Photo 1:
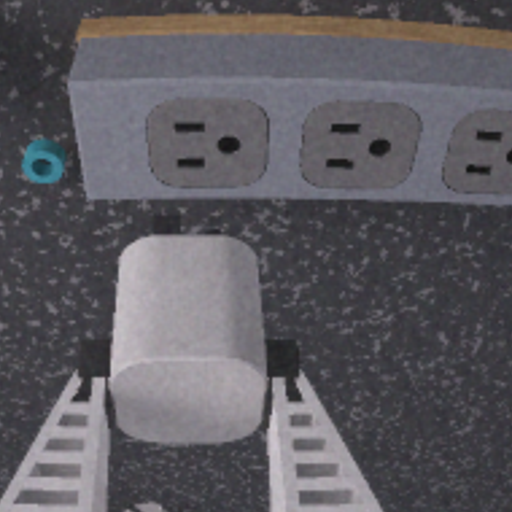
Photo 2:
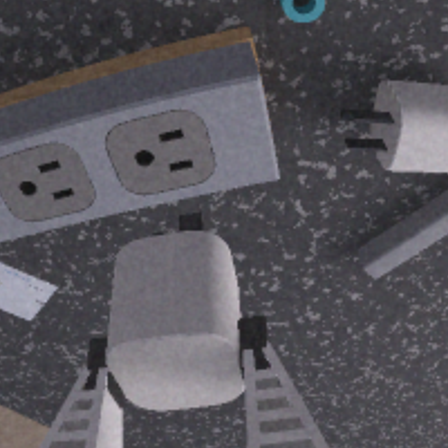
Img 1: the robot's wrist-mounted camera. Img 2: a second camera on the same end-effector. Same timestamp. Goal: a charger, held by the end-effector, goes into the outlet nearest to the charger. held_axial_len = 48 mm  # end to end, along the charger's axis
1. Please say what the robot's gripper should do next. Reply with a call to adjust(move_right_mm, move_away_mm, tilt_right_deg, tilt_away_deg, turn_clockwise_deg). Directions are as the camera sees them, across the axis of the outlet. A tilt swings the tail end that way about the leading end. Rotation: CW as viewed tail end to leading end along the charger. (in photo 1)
adjust(4.6, 1.9, -1, 0, -2)
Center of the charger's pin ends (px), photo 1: (188, 234)
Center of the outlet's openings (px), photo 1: (208, 145)
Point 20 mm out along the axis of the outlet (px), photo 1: (207, 190)
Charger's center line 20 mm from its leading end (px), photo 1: (188, 297)
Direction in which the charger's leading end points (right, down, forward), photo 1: [0.00, -0.78, 0.62]
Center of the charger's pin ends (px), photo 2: (178, 233)
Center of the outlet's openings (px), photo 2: (161, 154)
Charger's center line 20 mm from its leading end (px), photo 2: (178, 286)
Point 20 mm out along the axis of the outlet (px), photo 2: (160, 191)
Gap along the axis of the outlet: 0.039 m
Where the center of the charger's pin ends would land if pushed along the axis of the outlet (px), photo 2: (175, 156)
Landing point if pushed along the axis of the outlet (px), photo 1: (191, 139)
